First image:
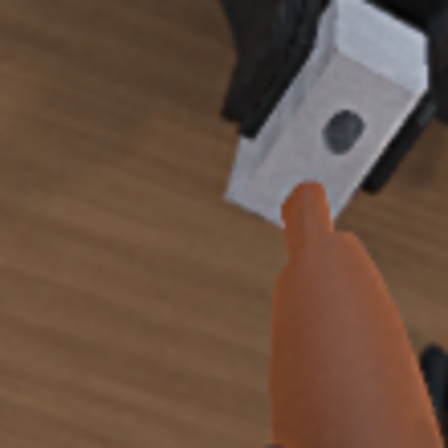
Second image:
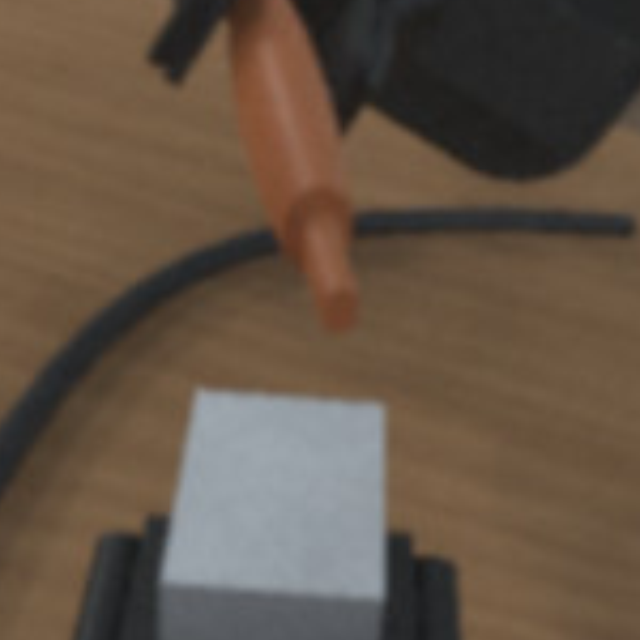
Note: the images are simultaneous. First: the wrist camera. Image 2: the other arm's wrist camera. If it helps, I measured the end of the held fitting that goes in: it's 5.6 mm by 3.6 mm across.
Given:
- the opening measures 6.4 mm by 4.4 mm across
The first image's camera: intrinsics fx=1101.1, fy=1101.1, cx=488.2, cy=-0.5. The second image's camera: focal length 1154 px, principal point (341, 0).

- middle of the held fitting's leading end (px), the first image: (302, 200)
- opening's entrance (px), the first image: (341, 132)
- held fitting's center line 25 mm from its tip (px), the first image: (340, 383)
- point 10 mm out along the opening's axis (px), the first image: (338, 176)
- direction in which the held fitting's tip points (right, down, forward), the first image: [-0.27, -0.48, 0.83]
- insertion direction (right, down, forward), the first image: [-0.08, -0.39, 0.92]
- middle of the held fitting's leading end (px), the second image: (340, 312)
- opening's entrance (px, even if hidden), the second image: (276, 487)
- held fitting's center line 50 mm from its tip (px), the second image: (263, 38)
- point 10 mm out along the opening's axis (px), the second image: (285, 387)
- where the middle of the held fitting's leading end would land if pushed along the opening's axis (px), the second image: (331, 486)
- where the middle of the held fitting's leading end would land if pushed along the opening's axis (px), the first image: (314, 113)
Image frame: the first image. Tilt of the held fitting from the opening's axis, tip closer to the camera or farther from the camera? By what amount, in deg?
closer, 5°
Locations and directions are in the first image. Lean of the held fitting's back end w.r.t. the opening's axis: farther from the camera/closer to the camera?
farther
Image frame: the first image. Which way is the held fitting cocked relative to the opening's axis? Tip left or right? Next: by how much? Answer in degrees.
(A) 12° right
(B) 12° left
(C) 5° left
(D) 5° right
B
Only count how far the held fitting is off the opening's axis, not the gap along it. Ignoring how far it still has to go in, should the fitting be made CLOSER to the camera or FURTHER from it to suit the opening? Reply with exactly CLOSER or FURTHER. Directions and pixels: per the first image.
FURTHER
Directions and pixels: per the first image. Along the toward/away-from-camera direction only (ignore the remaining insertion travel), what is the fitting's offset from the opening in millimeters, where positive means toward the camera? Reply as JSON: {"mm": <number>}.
{"mm": 2.3}
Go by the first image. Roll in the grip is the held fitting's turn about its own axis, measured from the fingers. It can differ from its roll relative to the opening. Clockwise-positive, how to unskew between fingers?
-32°
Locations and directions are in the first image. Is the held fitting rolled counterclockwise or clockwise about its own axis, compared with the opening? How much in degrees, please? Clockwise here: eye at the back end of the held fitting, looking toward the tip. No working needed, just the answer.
clockwise, 3°
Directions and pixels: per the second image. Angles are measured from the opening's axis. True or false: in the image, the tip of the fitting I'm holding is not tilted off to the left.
True
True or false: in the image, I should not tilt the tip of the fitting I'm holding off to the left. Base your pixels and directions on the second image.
False
